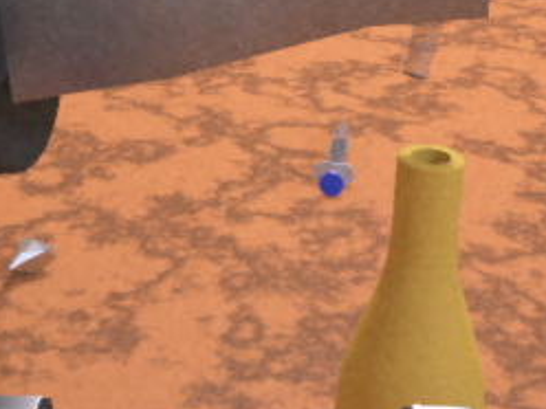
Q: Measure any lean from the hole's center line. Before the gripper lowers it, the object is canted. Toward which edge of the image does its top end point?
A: Right
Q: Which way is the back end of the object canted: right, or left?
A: It's canted right.
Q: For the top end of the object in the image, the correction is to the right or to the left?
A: left
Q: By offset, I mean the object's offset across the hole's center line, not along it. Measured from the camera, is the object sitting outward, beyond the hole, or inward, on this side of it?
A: Outward
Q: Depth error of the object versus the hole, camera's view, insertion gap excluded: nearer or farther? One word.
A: farther
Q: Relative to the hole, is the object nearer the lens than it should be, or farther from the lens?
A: Farther
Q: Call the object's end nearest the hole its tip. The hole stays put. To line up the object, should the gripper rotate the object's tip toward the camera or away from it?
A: Rotate the tip 9.0° away from the camera.
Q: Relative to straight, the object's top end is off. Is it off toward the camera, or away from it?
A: away
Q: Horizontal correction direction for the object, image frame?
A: right
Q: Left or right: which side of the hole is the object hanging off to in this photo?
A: left
